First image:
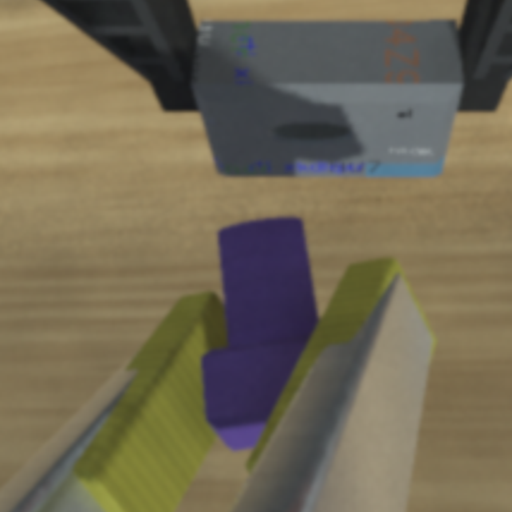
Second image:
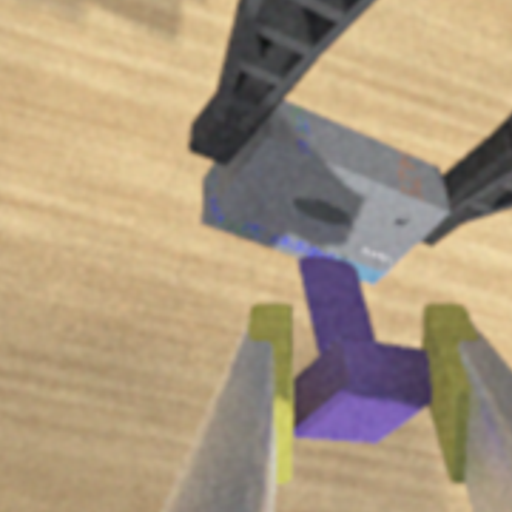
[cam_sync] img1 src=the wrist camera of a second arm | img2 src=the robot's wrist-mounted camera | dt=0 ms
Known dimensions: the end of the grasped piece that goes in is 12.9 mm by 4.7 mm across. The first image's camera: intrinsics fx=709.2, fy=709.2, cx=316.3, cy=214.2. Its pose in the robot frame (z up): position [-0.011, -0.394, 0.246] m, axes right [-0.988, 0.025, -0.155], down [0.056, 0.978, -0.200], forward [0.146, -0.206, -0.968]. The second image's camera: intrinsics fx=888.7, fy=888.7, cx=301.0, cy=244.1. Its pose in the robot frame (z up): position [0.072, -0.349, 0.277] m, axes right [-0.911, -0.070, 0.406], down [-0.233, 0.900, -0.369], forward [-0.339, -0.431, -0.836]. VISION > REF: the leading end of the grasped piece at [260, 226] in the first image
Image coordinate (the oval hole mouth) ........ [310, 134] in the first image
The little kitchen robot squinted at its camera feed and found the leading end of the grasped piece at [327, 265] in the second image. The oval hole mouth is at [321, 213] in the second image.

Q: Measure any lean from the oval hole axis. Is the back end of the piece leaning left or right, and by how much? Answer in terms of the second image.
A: Right, 8°
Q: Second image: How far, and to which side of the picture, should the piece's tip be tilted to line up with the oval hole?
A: 8° to the right
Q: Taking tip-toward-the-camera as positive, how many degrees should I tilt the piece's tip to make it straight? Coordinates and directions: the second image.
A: -7 degrees
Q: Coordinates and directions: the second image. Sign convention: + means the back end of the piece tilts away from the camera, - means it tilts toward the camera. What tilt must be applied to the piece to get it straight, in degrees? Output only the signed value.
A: -7
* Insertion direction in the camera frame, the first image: [0.02, -0.88, 0.47]
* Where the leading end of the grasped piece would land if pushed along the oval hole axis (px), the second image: [319, 173]
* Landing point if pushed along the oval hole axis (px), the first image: [268, 100]
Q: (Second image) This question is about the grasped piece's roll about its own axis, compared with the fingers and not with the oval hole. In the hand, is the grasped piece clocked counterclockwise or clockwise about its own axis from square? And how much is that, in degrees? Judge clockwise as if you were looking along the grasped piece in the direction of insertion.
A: Clockwise, 32°
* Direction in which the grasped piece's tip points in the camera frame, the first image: [-0.15, -0.88, 0.46]
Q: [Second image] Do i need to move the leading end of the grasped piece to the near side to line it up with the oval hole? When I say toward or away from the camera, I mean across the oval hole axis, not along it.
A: No
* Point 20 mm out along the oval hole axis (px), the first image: [308, 235]
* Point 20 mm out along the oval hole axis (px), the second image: [328, 290]
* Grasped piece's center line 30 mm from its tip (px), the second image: [365, 419]
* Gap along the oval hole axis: 23.3 mm
